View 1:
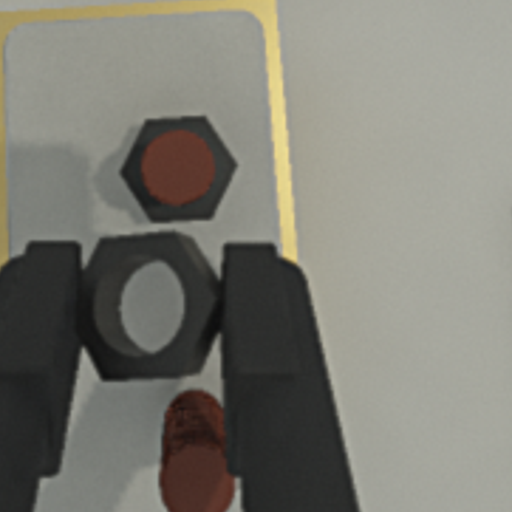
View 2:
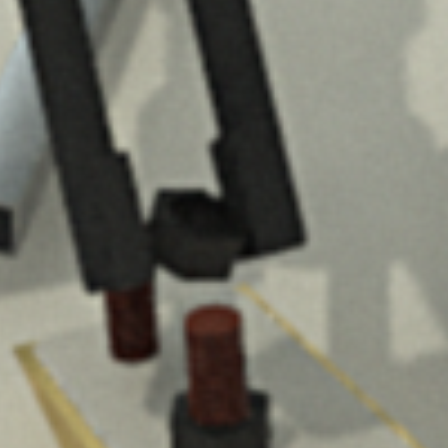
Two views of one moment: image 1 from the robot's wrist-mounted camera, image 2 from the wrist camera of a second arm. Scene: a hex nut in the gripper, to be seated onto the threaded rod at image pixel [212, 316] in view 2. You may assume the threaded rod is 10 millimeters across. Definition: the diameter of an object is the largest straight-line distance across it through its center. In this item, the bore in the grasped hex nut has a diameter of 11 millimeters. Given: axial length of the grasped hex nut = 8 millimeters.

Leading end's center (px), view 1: (161, 306)
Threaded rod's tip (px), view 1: (177, 167)
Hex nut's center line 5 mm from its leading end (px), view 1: (148, 305)
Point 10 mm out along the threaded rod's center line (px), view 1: (177, 165)
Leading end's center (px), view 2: (186, 255)
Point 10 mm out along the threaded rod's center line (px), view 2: (208, 261)
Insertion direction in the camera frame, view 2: [0.08, 0.91, 0.41]
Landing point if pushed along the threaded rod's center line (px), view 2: (187, 271)
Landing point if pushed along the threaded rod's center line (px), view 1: (162, 302)

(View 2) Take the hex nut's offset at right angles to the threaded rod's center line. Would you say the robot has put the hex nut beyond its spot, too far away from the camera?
Yes

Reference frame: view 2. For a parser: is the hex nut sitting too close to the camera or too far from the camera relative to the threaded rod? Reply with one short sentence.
It is too far from the camera.

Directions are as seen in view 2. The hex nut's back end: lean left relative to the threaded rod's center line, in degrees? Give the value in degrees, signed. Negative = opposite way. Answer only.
-19

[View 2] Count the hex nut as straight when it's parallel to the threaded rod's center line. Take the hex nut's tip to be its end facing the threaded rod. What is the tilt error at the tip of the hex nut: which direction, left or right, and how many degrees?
Left, 19°

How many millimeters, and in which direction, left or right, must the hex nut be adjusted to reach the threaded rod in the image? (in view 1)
1.9 mm, right

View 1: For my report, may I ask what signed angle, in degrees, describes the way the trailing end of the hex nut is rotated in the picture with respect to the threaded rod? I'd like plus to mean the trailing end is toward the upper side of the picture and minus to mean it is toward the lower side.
+10°

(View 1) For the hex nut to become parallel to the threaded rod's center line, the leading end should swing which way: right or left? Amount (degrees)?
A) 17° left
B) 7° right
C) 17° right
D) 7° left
A

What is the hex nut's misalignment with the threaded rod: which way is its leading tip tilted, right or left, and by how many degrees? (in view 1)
Right, 17 degrees
